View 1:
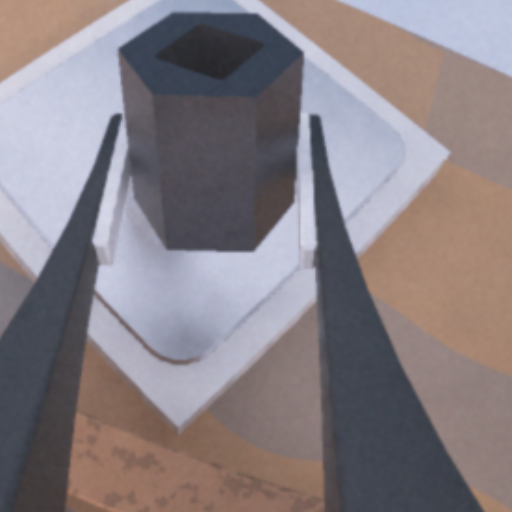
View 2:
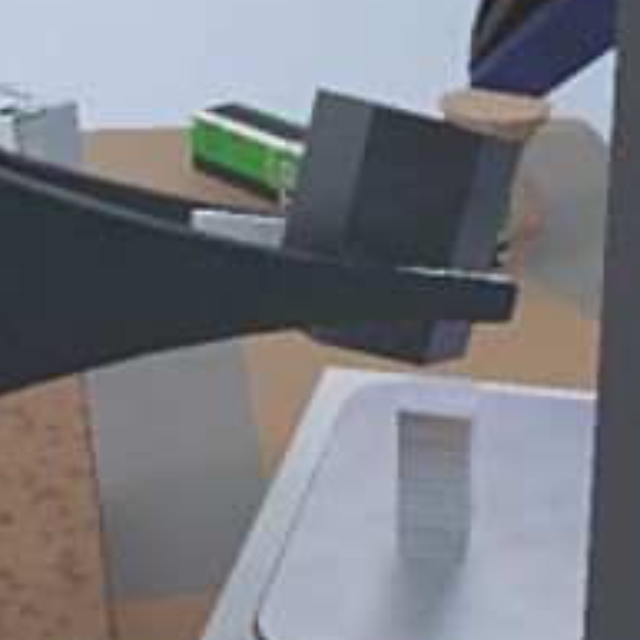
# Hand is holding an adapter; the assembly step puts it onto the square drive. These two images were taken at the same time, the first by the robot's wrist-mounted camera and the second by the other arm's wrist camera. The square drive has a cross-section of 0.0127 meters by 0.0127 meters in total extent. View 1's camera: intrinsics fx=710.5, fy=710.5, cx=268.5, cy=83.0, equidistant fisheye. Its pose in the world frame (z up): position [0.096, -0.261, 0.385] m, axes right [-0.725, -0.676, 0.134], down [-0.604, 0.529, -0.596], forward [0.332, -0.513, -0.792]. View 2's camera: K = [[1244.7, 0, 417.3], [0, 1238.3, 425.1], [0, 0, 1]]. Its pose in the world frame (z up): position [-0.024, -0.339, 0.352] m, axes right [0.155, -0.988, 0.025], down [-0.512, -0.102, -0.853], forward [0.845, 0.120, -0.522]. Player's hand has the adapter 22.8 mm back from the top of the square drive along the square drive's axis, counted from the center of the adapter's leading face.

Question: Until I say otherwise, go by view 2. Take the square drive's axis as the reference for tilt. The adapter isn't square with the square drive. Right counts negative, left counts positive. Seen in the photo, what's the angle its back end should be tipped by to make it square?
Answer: 13°
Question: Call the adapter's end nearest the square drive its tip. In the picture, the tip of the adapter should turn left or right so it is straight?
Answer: right
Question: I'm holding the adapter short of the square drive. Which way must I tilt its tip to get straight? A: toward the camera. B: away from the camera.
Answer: B
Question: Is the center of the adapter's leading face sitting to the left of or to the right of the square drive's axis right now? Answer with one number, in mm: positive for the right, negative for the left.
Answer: -12
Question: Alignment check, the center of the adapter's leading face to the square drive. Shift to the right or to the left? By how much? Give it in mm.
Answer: 12 mm right
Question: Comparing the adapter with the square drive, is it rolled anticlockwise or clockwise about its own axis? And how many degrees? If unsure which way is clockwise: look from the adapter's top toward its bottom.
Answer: 12 degrees anticlockwise
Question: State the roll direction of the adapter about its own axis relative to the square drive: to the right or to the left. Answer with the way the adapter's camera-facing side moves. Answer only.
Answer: right
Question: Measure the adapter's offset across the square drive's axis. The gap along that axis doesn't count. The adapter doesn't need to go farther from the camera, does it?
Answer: Yes, it does.
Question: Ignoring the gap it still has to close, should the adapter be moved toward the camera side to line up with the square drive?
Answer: No
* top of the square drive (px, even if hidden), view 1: (158, 155)
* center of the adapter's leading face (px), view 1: (213, 202)
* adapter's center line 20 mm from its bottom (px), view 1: (211, 113)
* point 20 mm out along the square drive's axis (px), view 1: (158, 105)
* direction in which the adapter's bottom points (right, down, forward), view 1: [-0.03, 0.84, 0.55]
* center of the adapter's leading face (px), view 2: (366, 336)
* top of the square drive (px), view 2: (440, 395)
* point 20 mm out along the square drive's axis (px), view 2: (444, 288)
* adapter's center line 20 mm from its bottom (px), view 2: (400, 201)
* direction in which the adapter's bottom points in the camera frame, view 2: [-0.25, 0.94, 0.25]
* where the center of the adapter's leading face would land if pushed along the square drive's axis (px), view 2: (365, 466)
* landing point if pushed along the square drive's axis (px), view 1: (206, 250)
